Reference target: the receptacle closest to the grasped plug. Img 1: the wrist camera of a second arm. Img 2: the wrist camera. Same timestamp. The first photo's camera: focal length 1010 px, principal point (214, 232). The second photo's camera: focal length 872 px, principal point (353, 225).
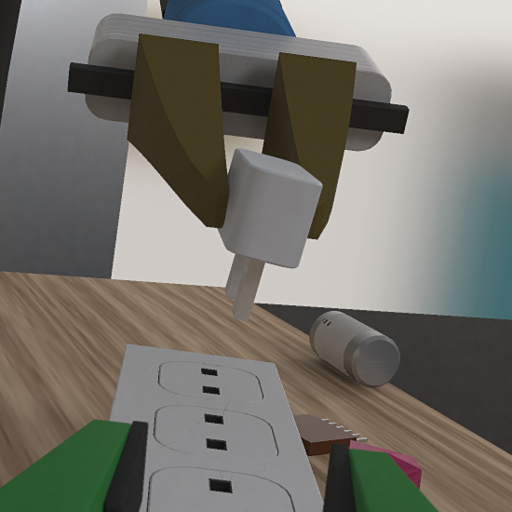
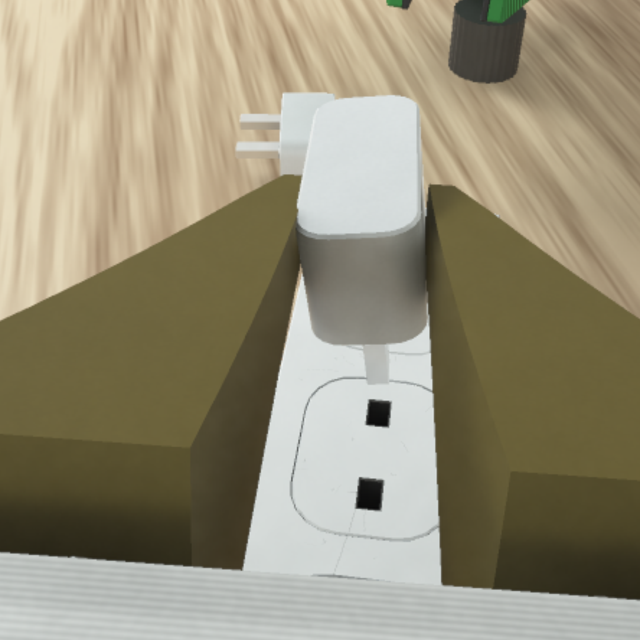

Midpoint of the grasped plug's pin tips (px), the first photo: (235, 306)
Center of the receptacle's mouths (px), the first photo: (215, 431)
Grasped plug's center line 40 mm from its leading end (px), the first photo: (275, 167)
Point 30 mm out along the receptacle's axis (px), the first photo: (230, 327)
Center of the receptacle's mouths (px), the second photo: (374, 451)
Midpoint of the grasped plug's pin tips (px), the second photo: (380, 334)
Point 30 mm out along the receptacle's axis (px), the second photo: (380, 359)
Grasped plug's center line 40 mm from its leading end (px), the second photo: (362, 161)
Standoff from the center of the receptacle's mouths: 36.4 mm
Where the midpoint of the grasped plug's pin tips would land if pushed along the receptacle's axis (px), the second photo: (372, 448)
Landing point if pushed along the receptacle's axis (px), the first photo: (216, 432)
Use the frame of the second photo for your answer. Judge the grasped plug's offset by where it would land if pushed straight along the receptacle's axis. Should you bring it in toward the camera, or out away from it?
In toward the camera
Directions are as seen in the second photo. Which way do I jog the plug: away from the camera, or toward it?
toward
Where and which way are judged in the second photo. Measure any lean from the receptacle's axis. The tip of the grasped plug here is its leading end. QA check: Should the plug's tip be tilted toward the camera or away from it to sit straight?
The tip should be tilted 3° away from the camera.
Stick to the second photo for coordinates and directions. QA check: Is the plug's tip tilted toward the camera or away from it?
The tip is tilted 3° toward the camera.
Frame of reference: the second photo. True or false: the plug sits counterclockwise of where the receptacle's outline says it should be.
True.
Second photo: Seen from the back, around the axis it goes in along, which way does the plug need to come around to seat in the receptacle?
Clockwise
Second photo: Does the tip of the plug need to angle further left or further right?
Further left
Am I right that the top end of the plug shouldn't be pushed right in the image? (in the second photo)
No
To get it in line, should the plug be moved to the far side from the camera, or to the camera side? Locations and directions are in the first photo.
To the far side from the camera, 0.8 mm.
